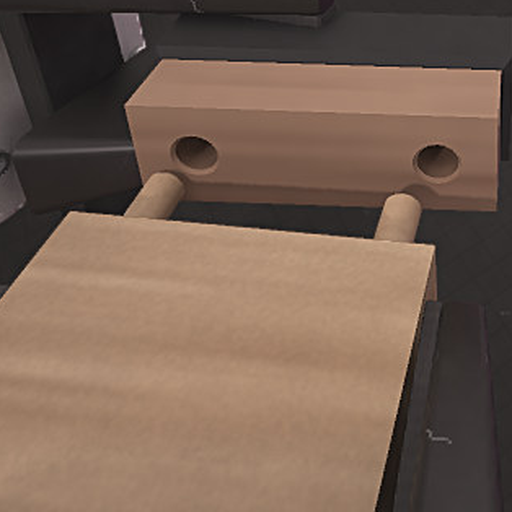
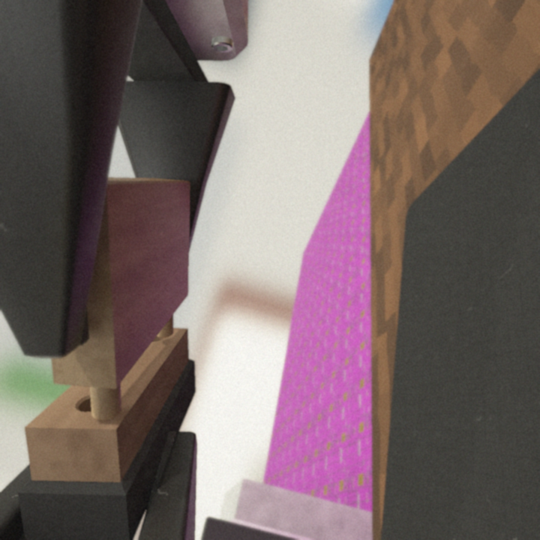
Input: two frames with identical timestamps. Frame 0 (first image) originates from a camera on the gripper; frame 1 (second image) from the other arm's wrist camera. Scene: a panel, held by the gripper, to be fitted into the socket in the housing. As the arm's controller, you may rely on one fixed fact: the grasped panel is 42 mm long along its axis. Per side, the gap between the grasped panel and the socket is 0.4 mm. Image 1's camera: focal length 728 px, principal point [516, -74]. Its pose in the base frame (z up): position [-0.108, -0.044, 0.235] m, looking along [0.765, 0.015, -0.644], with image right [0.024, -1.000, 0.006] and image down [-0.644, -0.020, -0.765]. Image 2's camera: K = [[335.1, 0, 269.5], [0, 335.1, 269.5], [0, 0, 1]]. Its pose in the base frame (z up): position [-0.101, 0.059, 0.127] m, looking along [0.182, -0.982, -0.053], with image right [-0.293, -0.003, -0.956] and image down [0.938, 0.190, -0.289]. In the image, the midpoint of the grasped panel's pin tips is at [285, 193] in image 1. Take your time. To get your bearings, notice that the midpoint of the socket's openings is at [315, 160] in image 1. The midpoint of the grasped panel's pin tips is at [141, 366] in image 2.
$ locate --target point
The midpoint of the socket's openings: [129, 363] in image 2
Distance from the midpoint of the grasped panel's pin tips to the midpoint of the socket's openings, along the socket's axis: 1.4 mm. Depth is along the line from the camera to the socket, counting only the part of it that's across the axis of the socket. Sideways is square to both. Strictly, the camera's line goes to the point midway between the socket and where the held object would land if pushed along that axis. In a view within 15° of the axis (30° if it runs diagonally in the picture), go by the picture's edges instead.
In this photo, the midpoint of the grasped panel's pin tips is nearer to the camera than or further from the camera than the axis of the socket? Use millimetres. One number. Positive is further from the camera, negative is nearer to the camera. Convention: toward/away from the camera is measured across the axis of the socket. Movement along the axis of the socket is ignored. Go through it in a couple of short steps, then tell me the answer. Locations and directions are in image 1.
Image 1: leading end at [285, 193], socket at [315, 160]
Image 2: leading end at [141, 366], socket at [129, 363]
Let g be the gap along the axis, d the offset away from image 1's camera, and s the offset to the right in image 1
s ≈ -2.1 mm
In image 1 it looks 5.1 mm out along the axis: 0.7 g + 0.72 d + 0.01 s = 5.1
In image 2 it looks -1.0 mm out along the axis: 0.91 g - 0.31 d + 0.29 s = -1.0
Solving: g = 1.5 mm, d = 5.7 mm
Final answer: 5.7
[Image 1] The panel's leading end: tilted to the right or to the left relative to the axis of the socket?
right
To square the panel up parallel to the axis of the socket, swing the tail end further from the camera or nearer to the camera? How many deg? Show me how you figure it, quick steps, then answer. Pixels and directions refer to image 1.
Leading end at [285, 193]
30 mm back along its center line: [170, 432]
If it were straight, that would be at [187, 422]
The difference has a component of 16.6 px further from the camera
At about 6.37 px/mm, that's 16.6 / 6.37 = 2.6 mm
Its tail end leans asin(2.6 / 30) = 5° that way, so its leading end points nearer to the camera
Final answer: nearer, 5°
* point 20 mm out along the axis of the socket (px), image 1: [265, 288]
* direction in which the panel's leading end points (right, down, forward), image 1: [0.09, -0.46, 0.88]
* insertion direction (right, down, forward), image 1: [0.02, -0.40, 0.92]
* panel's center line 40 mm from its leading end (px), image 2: [137, 187]
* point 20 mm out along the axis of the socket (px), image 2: [124, 283]
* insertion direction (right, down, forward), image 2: [-0.01, 0.98, 0.19]
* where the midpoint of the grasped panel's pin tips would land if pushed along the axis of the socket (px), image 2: [141, 371]
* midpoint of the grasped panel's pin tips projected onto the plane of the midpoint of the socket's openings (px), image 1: [288, 185]
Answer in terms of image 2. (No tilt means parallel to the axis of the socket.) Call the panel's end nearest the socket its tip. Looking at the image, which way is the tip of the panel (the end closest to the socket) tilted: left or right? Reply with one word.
left
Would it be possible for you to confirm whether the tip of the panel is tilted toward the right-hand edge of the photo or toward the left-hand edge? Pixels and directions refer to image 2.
It is tilted toward the left-hand edge.
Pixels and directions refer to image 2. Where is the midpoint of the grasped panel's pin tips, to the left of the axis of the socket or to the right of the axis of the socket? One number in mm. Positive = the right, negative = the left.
2.5
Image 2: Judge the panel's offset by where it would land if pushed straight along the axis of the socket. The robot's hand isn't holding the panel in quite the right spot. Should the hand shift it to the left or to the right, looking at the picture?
It should shift it to the left.
